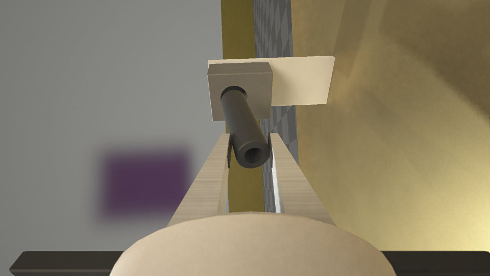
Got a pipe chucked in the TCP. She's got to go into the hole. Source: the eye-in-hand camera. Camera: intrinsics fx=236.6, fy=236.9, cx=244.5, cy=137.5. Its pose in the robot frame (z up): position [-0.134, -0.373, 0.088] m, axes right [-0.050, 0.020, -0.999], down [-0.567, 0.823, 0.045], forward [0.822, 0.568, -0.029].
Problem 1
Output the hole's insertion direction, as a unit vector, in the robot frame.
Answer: [1.00, 0.00, 0.00]

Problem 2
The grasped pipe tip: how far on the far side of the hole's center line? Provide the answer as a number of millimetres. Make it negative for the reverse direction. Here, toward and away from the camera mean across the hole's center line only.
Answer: -7.1

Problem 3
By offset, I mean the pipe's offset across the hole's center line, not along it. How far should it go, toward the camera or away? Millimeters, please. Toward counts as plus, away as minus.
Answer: -7.1 mm

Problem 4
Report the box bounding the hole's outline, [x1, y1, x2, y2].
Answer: [220, 85, 247, 110]

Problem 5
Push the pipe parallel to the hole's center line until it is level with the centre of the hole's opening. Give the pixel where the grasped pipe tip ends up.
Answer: (233, 90)

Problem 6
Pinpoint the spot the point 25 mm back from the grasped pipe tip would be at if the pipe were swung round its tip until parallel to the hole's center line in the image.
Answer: (233, 118)

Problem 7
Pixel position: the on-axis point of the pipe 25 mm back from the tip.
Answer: (239, 118)

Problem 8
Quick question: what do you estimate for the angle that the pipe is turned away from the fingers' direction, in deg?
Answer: 12

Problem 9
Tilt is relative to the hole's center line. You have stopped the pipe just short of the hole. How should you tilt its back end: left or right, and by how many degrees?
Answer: Left, 9°

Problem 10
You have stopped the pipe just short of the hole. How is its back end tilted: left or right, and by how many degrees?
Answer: Right, 9°

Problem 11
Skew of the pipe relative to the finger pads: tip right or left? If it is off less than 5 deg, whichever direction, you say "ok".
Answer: Left

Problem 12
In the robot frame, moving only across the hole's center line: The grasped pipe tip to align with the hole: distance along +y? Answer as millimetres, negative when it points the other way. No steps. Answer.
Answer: +7.1

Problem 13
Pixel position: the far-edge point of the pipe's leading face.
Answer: (233, 112)

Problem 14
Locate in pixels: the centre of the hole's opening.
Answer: (234, 98)

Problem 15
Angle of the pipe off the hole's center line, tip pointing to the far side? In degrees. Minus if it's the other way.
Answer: 0

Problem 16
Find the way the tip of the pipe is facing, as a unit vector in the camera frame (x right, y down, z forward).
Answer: [-0.20, -0.55, 0.81]

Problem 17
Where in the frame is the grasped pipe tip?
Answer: (233, 101)
